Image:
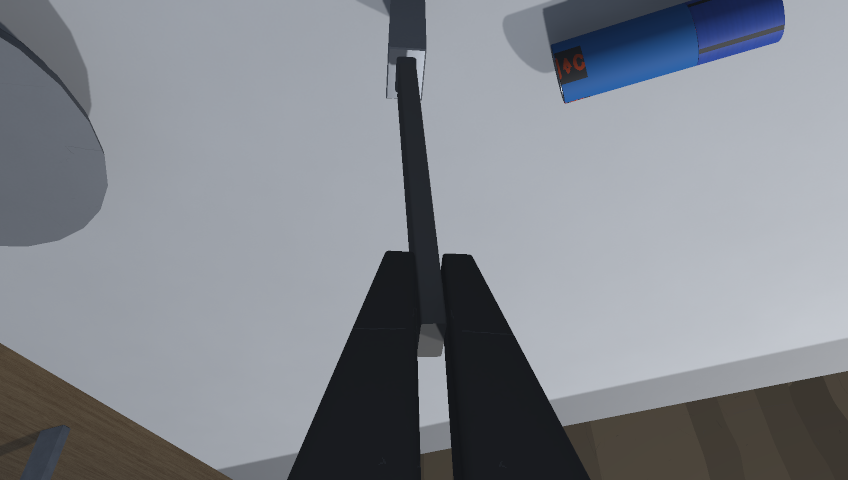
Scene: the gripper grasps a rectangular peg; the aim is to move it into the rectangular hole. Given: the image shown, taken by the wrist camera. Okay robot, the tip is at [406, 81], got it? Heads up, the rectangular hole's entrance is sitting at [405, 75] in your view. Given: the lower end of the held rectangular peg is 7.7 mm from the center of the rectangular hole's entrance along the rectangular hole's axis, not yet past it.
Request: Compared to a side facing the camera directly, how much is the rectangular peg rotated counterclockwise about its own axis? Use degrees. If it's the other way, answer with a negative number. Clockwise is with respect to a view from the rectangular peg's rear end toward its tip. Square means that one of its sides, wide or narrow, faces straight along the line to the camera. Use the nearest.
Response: -8
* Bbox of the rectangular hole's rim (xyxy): [394, 56, 416, 93]
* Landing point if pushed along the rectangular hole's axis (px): [406, 65]
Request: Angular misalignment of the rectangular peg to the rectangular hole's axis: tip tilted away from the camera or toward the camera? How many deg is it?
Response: 0°
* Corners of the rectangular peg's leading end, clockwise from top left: [399, 63], [416, 63], [413, 98], [397, 97]
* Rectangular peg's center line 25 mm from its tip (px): [412, 139]
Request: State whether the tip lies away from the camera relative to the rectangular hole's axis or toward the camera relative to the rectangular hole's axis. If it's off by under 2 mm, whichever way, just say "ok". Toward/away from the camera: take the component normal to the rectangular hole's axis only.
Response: Toward
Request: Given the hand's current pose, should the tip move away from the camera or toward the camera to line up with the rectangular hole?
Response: Away
